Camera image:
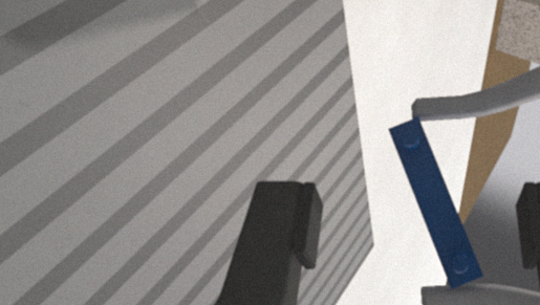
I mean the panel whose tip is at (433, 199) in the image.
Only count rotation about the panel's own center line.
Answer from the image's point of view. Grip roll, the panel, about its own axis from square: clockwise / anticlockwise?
anticlockwise

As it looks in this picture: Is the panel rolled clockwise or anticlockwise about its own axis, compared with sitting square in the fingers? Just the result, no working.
anticlockwise

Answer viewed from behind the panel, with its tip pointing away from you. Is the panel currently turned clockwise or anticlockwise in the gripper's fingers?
clockwise

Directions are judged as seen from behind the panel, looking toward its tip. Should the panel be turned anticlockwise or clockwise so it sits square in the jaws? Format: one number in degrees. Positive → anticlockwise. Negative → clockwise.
18.7
